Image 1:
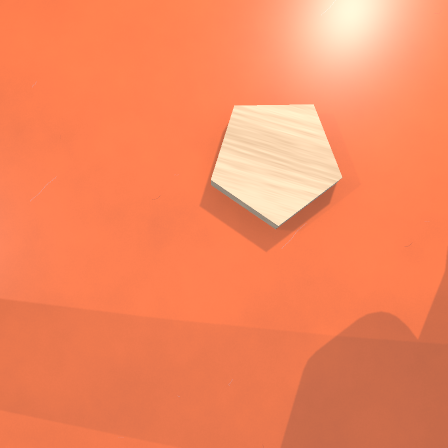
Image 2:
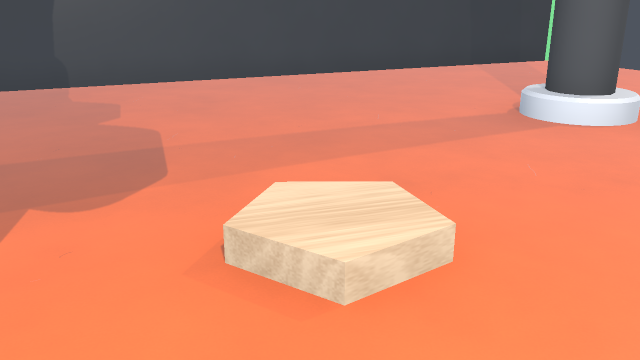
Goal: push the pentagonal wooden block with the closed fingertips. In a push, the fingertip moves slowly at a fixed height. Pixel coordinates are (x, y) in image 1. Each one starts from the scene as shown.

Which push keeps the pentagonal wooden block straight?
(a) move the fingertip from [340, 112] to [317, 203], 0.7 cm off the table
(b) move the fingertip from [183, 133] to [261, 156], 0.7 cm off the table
(b)

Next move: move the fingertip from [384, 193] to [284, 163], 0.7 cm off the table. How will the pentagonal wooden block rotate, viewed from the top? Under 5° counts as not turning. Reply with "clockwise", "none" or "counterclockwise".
none

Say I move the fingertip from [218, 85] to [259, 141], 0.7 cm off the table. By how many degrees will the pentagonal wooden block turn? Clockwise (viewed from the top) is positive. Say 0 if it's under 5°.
0

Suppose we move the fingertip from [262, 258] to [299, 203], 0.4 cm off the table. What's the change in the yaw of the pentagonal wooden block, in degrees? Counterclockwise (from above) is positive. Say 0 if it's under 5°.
23

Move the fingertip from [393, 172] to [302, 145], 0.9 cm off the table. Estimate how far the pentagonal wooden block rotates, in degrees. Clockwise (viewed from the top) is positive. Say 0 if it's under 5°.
-17

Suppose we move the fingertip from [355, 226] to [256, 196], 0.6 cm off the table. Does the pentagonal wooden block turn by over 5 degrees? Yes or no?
Yes

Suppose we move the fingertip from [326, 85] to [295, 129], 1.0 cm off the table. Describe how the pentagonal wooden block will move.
It slides along with almost no turn.

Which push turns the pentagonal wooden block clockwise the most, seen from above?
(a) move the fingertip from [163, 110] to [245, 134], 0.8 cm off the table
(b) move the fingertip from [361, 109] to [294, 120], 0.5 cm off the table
(a)

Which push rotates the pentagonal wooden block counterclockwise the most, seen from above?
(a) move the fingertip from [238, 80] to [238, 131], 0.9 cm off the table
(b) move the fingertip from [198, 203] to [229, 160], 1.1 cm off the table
(a)
